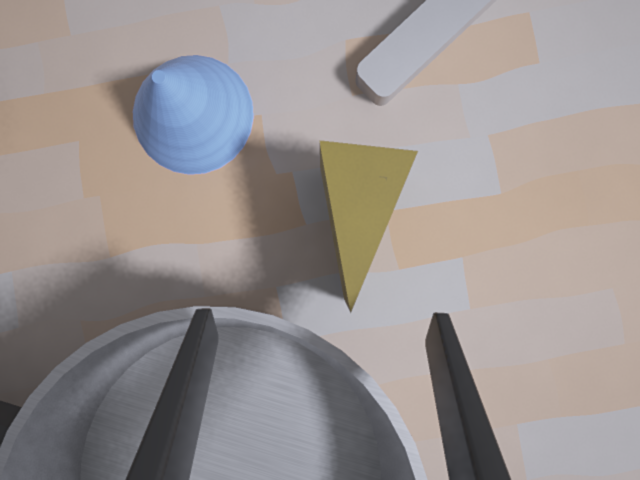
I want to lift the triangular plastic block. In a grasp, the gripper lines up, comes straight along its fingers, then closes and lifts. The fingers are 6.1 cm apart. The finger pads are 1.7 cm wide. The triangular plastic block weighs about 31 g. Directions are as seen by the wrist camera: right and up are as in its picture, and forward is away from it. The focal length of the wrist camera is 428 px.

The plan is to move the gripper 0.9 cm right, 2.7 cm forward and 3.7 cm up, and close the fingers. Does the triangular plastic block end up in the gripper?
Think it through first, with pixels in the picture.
Open fingertips: (260, 200) and (435, 203)
Their height above the table: 2.6 cm
Way in: clear.
The fingers overlap it by 3.0 cm from their tips.
Width at the pads: 2.3 cm
Once gripped, the pads press on it about 15° from head-on.
Weight: about 31 g
Center of mass: (357, 208)
The pads can hold that.
Answer: Yes

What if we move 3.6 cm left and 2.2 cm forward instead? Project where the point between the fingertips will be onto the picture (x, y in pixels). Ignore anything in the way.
(215, 311)

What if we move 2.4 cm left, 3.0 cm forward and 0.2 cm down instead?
(254, 315)
